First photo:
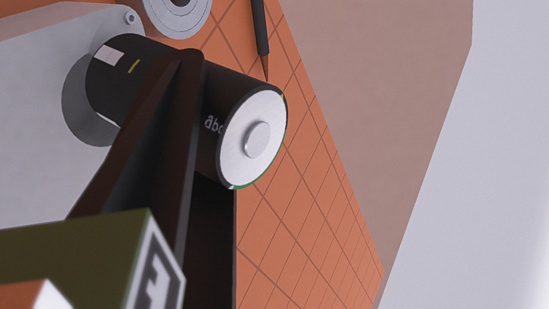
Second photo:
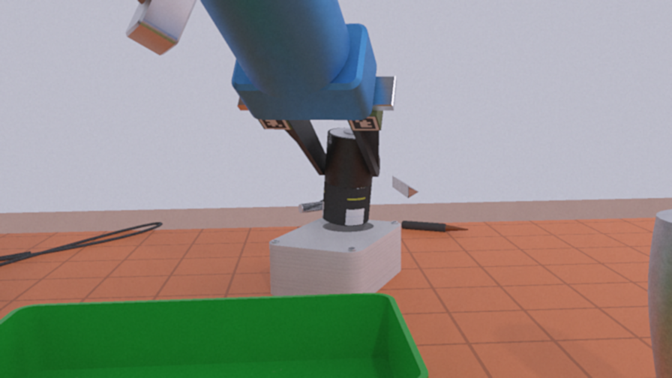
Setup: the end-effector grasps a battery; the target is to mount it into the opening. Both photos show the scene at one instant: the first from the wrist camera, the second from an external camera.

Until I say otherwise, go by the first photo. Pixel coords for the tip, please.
(126, 78)

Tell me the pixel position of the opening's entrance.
(107, 99)

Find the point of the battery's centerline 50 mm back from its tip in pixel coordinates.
(228, 126)

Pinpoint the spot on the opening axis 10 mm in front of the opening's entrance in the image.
(125, 103)

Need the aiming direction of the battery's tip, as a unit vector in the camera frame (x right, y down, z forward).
[-0.79, -0.37, 0.49]

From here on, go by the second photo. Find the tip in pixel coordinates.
(345, 217)

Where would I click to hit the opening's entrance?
(348, 226)

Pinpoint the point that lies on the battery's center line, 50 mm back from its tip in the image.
(350, 148)

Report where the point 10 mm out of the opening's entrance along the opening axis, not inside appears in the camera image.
(348, 211)

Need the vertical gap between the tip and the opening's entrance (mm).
3.9 mm

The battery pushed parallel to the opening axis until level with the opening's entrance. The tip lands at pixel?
(345, 223)

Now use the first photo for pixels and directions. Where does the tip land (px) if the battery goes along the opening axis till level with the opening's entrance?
(119, 77)

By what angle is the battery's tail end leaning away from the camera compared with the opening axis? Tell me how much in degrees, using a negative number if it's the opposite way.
-1

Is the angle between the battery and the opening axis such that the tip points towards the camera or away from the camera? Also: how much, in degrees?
Away, 1 degree

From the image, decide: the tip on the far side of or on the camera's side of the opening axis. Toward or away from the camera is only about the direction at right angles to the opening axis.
Far side

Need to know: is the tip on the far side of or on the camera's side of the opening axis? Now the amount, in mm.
Far side, 3.6 mm

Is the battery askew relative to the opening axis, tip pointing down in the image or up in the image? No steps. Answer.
Up

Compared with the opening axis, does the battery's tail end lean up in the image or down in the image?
Down

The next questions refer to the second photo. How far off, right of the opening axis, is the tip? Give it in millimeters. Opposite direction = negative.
-1.9

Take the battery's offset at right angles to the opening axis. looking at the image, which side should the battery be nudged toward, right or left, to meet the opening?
right

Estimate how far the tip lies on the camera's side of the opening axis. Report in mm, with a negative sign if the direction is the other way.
-9.1

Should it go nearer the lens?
Yes
